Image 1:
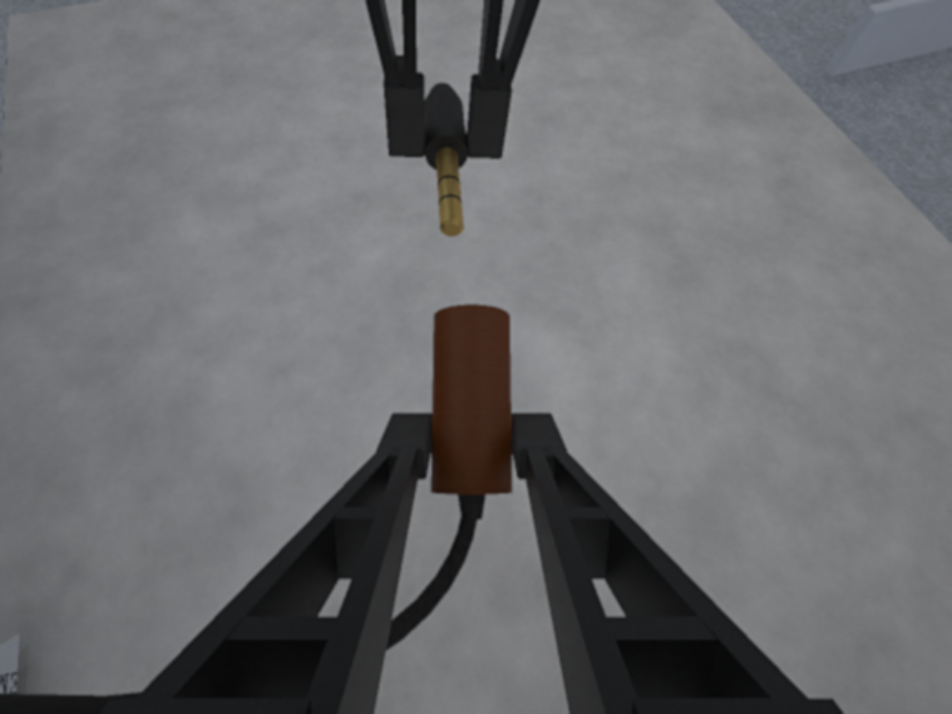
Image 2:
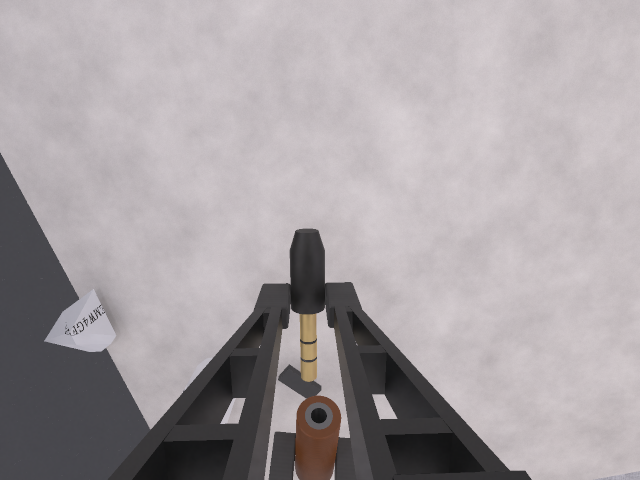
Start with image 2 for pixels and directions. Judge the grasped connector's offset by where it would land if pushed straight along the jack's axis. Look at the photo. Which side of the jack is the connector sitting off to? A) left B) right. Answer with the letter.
A
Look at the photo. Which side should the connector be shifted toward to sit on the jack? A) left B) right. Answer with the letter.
B
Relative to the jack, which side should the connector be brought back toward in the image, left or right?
Right
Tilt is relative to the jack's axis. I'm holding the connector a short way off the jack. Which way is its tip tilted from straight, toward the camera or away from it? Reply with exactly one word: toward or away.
toward
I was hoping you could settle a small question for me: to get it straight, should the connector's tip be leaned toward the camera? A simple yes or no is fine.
No
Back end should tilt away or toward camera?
toward
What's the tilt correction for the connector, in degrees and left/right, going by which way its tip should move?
4.1° left
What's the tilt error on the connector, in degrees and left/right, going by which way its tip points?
4.1° right
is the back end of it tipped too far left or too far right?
left
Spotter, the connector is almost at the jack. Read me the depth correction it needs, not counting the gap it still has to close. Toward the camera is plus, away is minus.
+0.8 mm
